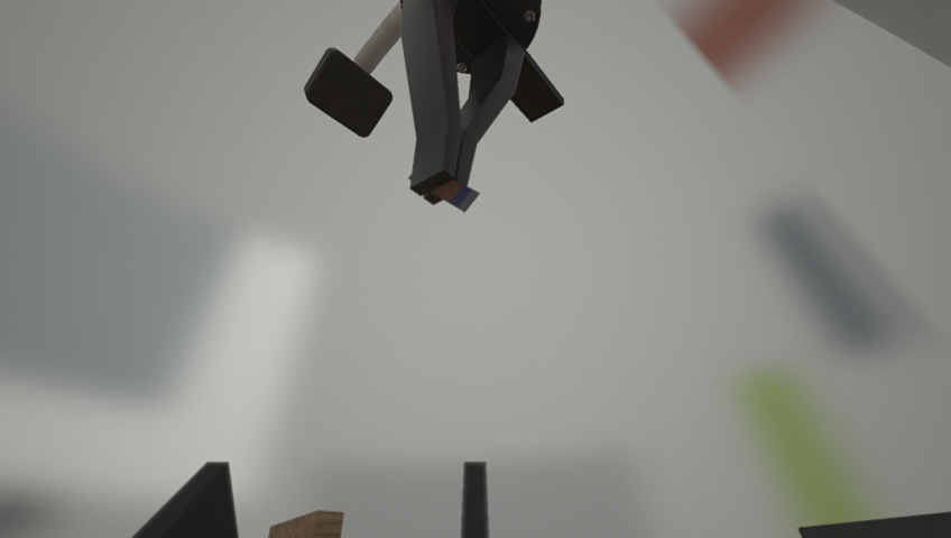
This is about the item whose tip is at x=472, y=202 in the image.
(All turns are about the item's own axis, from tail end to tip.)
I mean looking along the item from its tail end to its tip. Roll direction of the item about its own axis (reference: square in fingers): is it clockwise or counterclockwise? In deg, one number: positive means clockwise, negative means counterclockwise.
-4.9
